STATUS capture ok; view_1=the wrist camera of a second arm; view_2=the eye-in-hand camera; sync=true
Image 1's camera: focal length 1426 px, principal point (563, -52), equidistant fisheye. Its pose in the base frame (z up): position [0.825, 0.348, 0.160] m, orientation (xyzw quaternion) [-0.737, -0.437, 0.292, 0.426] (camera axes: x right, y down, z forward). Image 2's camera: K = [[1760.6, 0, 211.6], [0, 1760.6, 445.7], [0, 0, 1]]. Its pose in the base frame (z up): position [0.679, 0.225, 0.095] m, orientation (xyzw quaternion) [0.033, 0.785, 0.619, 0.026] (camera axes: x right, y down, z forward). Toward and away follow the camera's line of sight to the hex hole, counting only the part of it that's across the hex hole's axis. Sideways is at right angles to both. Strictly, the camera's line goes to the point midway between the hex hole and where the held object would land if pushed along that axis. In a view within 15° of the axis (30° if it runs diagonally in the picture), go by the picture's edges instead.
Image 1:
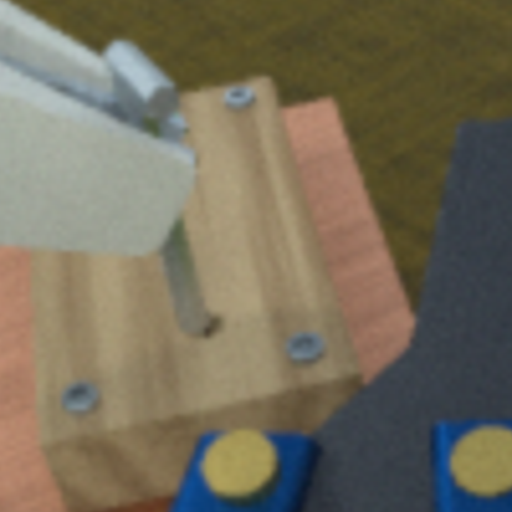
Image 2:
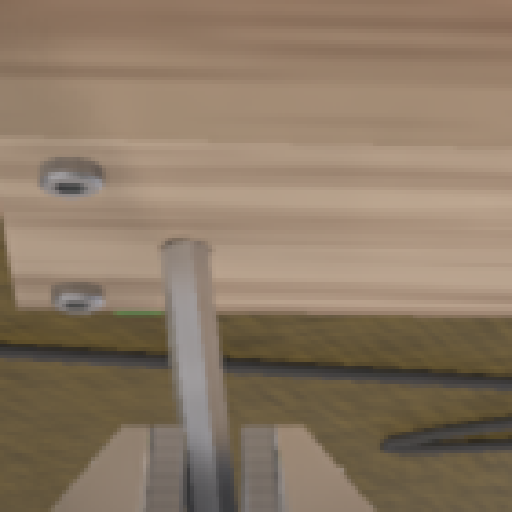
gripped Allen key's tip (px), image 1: (194, 326)
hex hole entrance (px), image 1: (206, 324)
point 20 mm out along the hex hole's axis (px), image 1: (170, 193)
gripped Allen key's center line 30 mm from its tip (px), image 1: (136, 107)
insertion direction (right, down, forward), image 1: [0.06, 0.88, 0.47]
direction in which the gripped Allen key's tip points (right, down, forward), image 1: [0.09, 0.92, 0.38]
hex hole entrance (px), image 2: (184, 249)
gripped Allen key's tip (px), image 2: (183, 247)
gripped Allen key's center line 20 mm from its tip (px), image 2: (209, 491)
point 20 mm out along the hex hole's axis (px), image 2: (183, 491)
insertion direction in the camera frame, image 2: [0.00, -0.97, 0.23]
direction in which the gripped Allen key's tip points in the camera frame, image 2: [-0.10, -0.97, 0.23]
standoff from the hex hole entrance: 0.3 mm
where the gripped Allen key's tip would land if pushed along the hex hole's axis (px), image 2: (183, 243)
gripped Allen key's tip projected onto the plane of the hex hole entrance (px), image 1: (195, 328)

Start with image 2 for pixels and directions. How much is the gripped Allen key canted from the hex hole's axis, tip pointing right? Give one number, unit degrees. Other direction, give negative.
-6

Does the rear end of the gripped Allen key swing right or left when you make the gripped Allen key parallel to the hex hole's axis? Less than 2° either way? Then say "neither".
left

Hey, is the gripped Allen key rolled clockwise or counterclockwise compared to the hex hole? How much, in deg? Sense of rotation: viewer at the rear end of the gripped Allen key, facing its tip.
Hard to tell from this view: somewhere between 12° counterclockwise and 46° counterclockwise. I'd look again from closer, or from another side.

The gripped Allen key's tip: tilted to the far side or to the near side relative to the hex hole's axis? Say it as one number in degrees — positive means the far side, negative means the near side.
0
